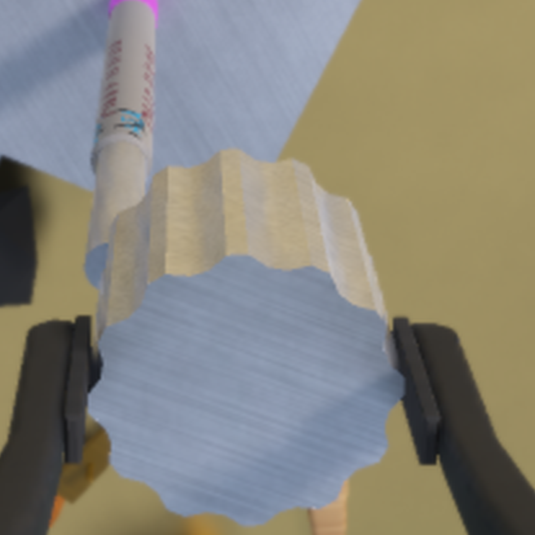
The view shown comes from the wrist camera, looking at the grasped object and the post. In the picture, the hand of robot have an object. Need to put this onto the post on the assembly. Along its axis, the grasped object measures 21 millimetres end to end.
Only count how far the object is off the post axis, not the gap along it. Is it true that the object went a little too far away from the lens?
No

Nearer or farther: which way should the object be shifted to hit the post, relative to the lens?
Farther

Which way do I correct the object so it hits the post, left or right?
left

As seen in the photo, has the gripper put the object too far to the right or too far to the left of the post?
It has put it too far to the right.
